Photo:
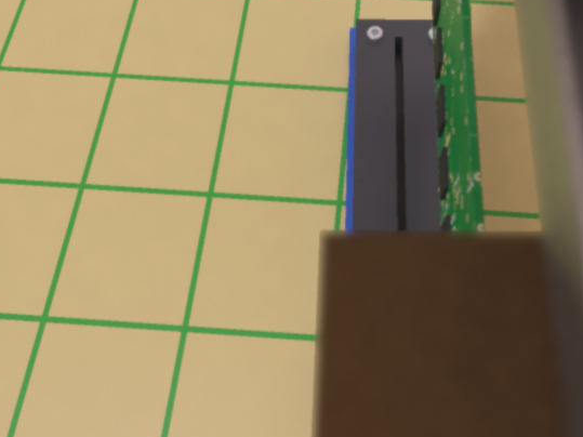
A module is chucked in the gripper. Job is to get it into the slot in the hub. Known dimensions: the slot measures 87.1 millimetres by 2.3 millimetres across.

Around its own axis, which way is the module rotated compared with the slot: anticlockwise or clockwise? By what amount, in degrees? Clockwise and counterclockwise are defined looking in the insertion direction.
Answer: 0 deg
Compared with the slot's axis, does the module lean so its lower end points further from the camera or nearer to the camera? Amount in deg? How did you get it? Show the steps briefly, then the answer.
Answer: Lower end at (441, 165)
30 mm back along its center line: (459, 109)
If it were straight, that would be at (459, 103)
The difference has a component of 6.6 px nearer to the camera
At about 4.77 px/mm, that's 6.6 / 4.77 = 1.4 mm
Its top leans asin(1.4 / 30) = 3° that way, so its lower end points further from the camera
=> further, 3 deg
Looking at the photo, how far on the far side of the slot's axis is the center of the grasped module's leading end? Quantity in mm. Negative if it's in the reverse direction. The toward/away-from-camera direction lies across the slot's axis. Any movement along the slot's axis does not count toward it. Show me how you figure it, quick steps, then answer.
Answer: Lower end at (441, 165), slot at (401, 179)
Gap along the axis ≈ 16.1 mm
Pushed straight in, it lands at (434, 190)
Its miss has a component of 3.4 px nearer to the camera
Scale that way ≈ 3.67 px/mm
Offset = 3.4 / 3.67 = 0.9 mm
=> -0.9
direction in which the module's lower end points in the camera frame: [-0.01, 0.38, 0.92]
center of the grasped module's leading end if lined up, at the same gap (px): (404, 153)
